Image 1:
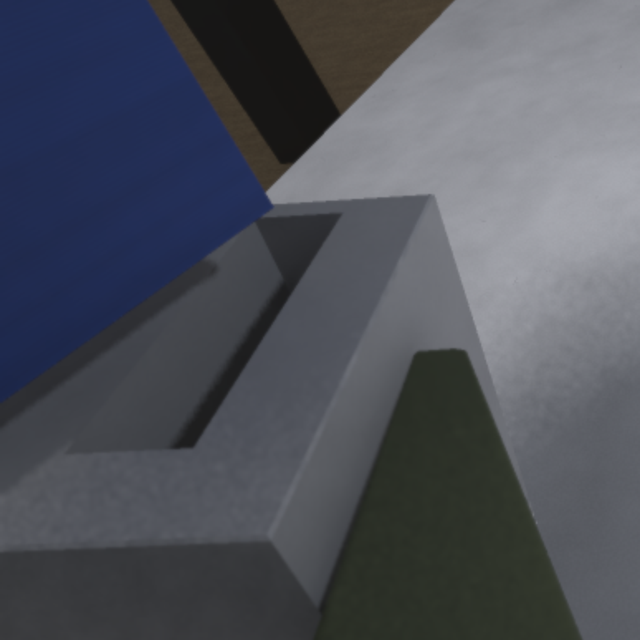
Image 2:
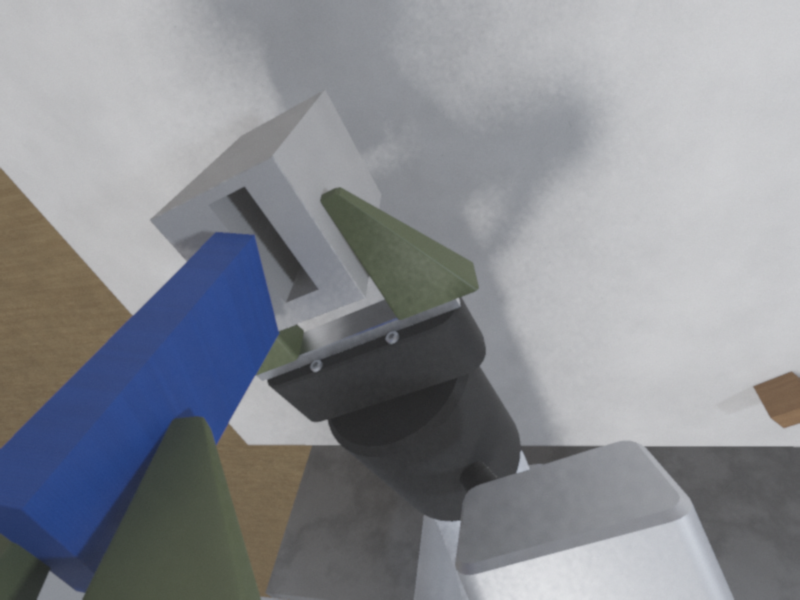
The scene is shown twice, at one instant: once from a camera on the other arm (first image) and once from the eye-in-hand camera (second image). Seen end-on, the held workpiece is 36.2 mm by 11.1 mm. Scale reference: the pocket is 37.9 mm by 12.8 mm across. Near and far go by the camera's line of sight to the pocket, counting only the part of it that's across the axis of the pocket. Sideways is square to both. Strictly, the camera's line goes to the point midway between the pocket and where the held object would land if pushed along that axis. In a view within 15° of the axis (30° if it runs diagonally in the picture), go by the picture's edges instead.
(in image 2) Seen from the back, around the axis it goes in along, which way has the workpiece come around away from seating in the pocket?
Clockwise
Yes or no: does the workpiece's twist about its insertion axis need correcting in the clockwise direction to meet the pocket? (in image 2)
No
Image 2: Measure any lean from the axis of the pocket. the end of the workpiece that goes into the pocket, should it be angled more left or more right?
left
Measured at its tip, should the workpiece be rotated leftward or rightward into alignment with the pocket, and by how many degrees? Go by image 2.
Leftward, 6°
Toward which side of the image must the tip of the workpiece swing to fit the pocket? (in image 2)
Left
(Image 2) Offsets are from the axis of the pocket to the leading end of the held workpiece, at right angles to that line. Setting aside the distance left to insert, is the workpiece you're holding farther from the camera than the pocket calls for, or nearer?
Farther
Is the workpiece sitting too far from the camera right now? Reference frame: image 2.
Yes
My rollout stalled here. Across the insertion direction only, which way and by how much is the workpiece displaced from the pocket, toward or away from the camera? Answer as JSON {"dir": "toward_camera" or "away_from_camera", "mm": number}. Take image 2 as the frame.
{"dir": "away_from_camera", "mm": 9.6}
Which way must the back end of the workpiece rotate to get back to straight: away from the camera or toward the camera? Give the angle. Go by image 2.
Toward the camera, 6°
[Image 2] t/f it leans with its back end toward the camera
false
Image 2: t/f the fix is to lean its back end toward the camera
true
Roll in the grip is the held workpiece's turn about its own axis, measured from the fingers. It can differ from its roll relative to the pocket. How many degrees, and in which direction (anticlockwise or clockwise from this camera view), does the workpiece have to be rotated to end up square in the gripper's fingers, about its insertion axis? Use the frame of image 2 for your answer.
4°, anticlockwise
